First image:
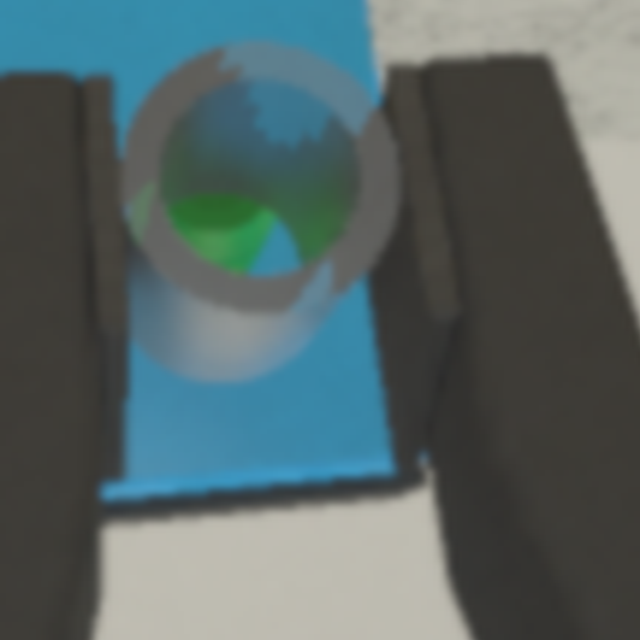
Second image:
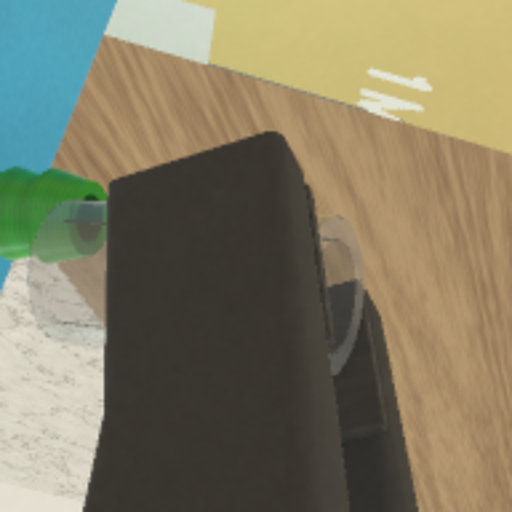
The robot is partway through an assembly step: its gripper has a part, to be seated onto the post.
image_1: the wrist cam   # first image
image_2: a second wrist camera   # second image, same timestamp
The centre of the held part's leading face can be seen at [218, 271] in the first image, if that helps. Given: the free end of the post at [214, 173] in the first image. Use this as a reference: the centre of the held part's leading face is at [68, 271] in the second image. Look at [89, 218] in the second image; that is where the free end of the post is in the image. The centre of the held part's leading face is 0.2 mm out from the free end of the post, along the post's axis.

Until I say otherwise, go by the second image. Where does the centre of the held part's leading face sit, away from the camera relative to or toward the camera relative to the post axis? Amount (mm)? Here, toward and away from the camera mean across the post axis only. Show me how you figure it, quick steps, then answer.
The second image: leading end at [68, 271], post at [89, 218]
The first image: leading end at [218, 271], post at [214, 173]
Let g be the gap along the axis, d the offset away from the second image's camera, and s the offset downward in the second image
s ≈ 5.4 mm
In the second image it looks -1.8 mm out along the axis: 0.83 g + 0.55 d - 0.01 s = -1.8
In the first image it looks 2.2 mm across the axis (right is positive): 0.62 d + 0.78 s = 2.2
Solving: g = 0.0 mm, d = -3.2 mm
Answer: 3.2 mm toward
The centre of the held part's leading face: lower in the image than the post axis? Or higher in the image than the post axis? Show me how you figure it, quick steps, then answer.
Leading end at [68, 271], post at [89, 218]
Gap along the axis ≈ 0.2 mm
Pushed straight on, it lands at [66, 271]
Its miss has a component of 54.6 px down in the image
Scale that way ≈ 10.07 px/mm
Offset = 54.6 / 10.07 = 5.4 mm
Answer: lower
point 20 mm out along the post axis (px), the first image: [241, 95]
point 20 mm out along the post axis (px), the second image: [268, 231]
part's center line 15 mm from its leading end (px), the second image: [201, 284]
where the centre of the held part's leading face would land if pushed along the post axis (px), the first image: [218, 271]
